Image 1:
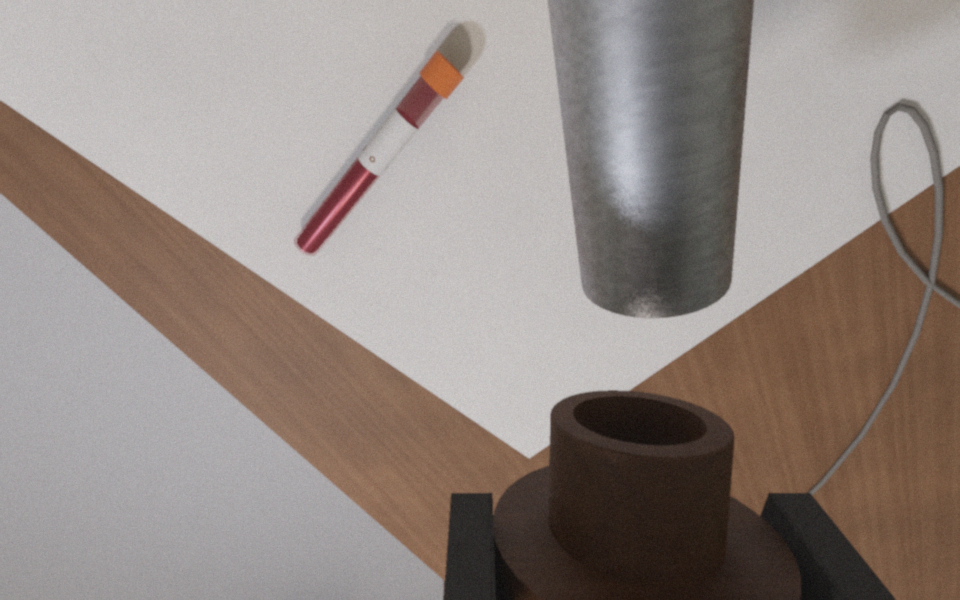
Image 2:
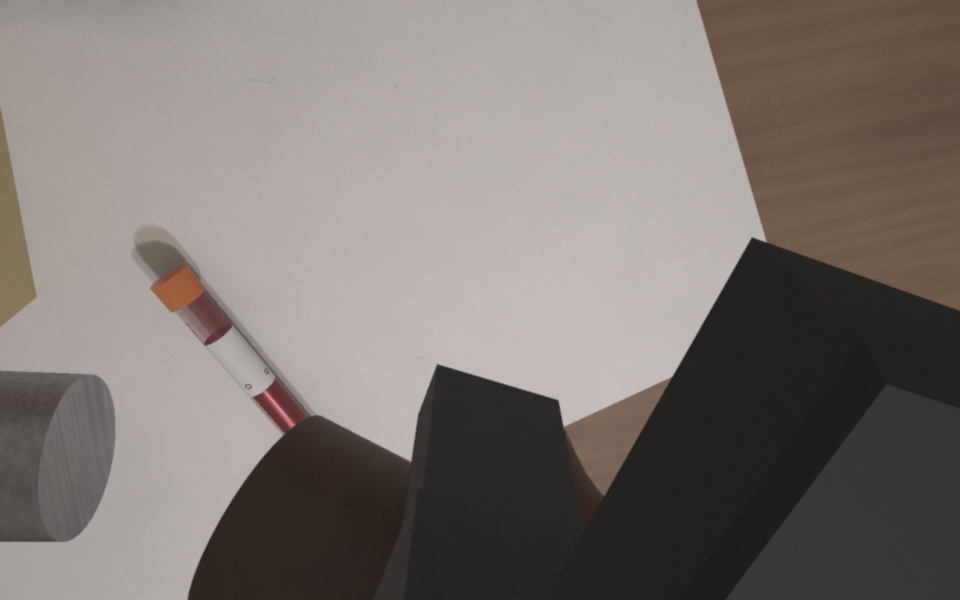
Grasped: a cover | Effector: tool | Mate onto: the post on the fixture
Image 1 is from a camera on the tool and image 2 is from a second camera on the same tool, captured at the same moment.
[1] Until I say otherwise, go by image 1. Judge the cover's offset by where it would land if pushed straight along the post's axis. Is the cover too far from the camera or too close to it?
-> Too close to the camera, by 6.2 mm.

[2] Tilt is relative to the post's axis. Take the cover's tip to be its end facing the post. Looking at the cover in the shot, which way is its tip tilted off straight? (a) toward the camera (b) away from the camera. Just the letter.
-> b
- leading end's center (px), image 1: [636, 417]
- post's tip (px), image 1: [652, 277]
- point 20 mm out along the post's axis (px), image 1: [655, 377]
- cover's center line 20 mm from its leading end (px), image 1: [631, 528]
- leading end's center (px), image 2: [263, 514]
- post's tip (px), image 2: [81, 455]
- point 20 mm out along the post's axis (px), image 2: [243, 458]
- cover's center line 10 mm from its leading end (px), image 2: [330, 550]
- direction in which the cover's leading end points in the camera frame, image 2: [-0.90, -0.42, 0.14]
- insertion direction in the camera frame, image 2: [-0.99, -0.06, -0.15]
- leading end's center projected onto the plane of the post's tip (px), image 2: [69, 512]
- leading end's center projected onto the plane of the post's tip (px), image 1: [630, 301]

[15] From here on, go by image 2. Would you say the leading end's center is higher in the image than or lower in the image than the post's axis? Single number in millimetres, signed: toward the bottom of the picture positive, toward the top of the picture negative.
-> 7.0

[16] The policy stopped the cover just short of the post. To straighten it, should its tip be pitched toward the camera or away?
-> Its tip should be pitched toward the camera.

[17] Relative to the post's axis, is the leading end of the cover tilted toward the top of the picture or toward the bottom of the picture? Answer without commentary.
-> up

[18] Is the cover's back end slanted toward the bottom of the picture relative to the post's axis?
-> yes
